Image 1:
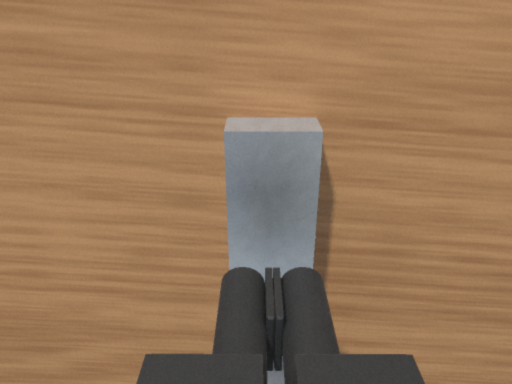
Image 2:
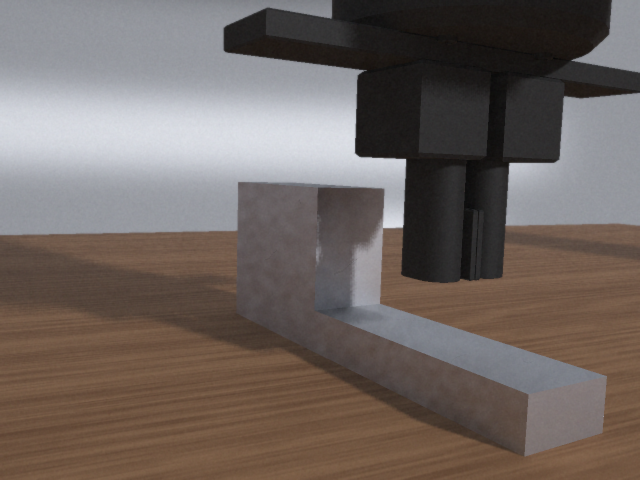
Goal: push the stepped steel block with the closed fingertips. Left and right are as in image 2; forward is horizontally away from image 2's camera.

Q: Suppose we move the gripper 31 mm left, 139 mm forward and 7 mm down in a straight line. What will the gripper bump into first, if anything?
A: The stepped steel block
